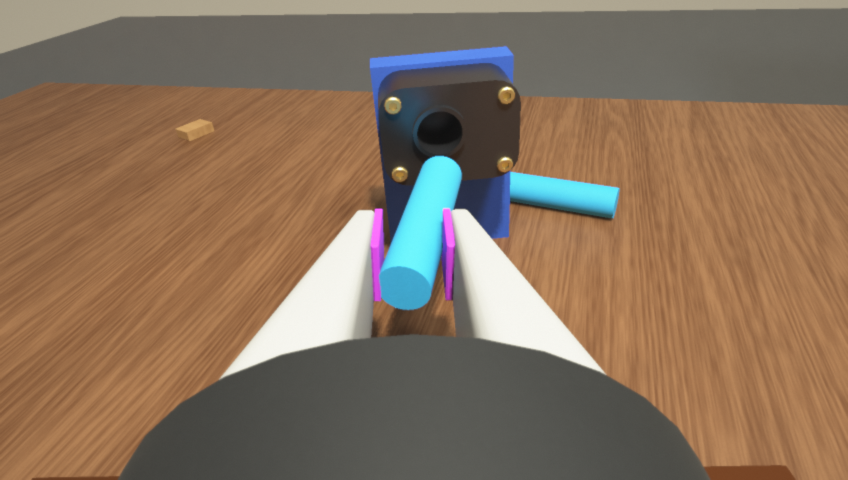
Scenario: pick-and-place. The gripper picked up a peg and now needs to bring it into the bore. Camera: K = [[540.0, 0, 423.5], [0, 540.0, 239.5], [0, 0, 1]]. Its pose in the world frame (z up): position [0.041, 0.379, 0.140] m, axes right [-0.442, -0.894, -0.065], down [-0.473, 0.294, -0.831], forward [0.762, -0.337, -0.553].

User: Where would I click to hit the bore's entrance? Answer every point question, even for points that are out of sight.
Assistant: (439, 133)
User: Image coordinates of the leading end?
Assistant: (441, 175)
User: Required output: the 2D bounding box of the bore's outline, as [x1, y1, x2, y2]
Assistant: [417, 111, 462, 154]
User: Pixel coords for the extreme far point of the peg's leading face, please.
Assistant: (445, 192)
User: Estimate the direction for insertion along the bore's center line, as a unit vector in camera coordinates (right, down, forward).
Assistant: [-0.08, -0.55, 0.83]
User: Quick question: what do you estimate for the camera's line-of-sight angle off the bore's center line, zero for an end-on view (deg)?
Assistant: 23°
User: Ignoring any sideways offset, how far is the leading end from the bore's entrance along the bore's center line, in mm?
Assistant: 11.0 mm
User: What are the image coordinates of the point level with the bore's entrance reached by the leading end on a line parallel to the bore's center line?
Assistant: (438, 161)
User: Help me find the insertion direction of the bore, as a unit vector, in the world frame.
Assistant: [0.93, -0.37, 0.00]
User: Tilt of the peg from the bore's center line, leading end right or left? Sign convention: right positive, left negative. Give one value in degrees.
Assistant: 15
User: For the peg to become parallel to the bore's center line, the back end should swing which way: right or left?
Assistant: right
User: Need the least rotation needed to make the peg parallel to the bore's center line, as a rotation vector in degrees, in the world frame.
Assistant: [0, 1, 15]
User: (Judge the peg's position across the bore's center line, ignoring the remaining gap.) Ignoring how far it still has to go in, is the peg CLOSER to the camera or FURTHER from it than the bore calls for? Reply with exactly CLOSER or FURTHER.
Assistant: FURTHER
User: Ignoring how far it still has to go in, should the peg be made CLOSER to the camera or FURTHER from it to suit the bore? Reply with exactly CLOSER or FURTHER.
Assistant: CLOSER
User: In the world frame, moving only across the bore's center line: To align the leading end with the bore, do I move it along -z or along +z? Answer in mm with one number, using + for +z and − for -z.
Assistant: 11.0
